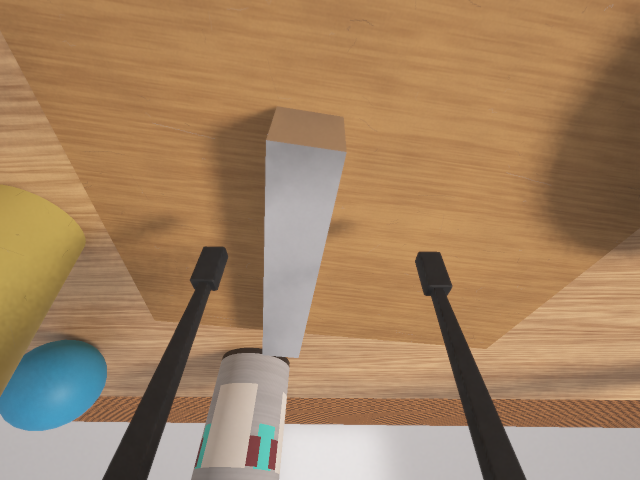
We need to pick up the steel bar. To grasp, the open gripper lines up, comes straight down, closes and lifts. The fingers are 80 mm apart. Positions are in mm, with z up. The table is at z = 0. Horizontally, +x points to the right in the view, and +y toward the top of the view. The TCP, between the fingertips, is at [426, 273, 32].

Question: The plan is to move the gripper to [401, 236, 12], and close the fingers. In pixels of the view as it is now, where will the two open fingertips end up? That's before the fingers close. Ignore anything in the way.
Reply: [207, 269] and [348, 273]

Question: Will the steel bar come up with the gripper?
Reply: Yes

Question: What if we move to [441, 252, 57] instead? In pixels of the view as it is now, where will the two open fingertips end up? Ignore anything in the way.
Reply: [260, 331] and [453, 336]
